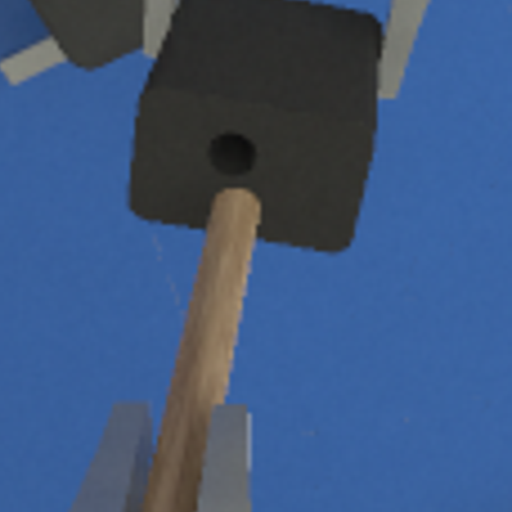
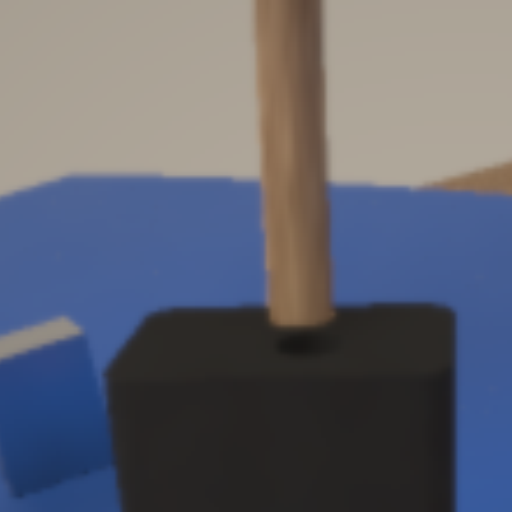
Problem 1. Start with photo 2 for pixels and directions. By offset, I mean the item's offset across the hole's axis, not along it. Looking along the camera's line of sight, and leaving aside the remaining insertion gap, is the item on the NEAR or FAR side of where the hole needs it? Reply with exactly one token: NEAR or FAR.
FAR
